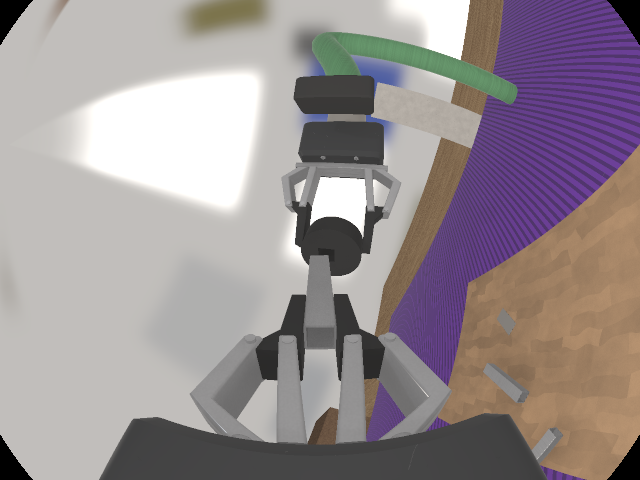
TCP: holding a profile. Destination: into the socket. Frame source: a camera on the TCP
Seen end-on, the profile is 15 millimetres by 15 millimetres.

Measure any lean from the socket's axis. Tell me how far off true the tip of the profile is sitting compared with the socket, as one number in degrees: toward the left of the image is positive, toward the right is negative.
7.3°
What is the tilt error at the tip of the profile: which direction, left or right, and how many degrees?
Left, 7.3°
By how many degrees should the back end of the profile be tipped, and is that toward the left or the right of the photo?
7.3°, toward the left.
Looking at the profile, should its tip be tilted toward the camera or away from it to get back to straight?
toward
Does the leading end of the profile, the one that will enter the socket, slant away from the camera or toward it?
away
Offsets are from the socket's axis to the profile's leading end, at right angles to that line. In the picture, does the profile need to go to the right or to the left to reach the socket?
It needs to go to the right.
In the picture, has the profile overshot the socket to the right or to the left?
It has overshot to the left.
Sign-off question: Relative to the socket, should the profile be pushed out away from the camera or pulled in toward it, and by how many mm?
Out away from the camera, 14.8 mm
